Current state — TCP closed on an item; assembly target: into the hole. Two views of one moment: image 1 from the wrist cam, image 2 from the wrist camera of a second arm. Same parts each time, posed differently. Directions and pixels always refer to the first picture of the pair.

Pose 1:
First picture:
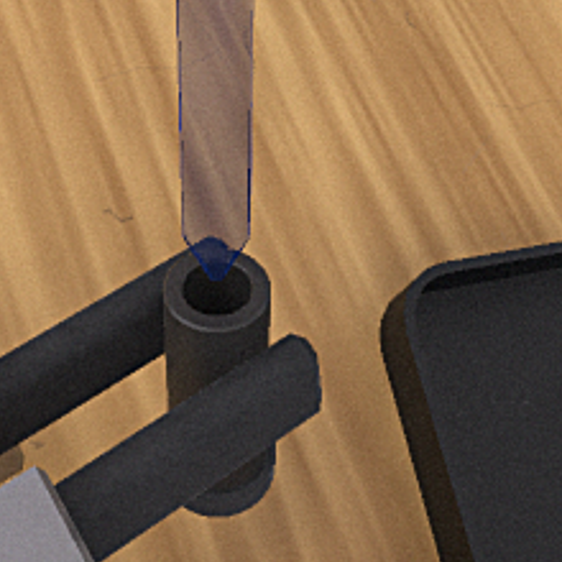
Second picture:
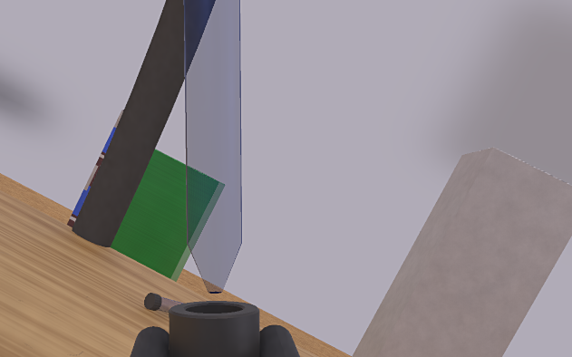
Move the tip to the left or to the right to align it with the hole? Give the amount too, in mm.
0 mm

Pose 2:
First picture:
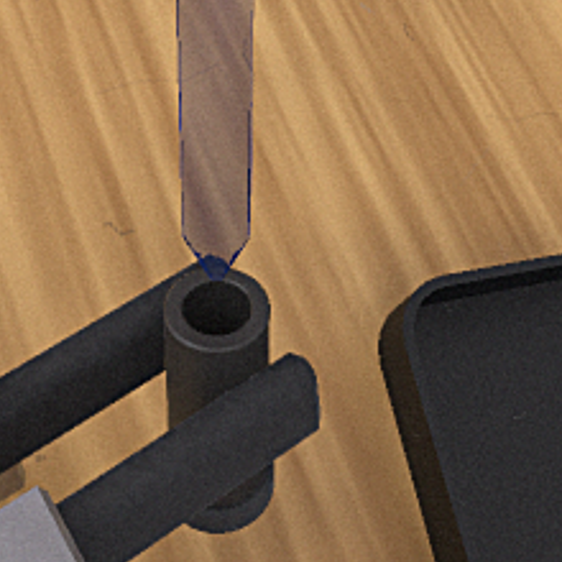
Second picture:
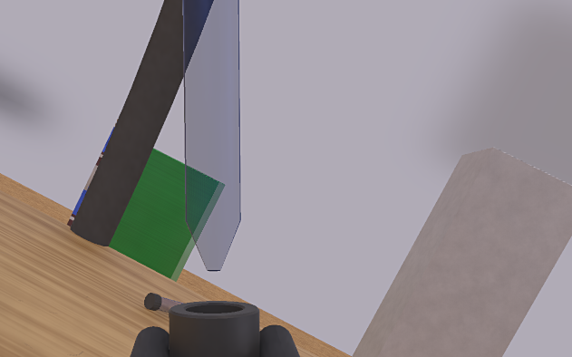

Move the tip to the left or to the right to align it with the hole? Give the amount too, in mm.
0 mm
